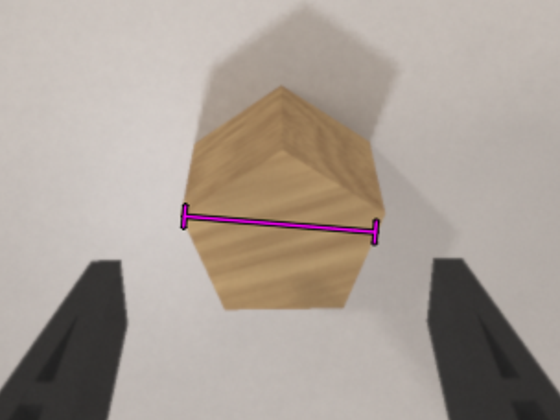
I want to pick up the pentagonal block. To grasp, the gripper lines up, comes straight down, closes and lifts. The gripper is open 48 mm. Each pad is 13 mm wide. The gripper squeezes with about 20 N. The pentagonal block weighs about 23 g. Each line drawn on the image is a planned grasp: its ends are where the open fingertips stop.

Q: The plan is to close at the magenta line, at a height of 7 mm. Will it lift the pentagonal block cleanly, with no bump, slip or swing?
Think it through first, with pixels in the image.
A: Open fingertips: (184, 216) and (375, 232)
Way in: clear.
The fingers overlap it by 24 mm from their tips.
Width at the pads: 36 mm
Once gripped, the pads press on it about 20° from head-on.
Weight: about 23 g
Center of mass: (282, 201), 13 mm horizontally from the middle of where it's gripped
The pads can hold that.
Answer: Yes
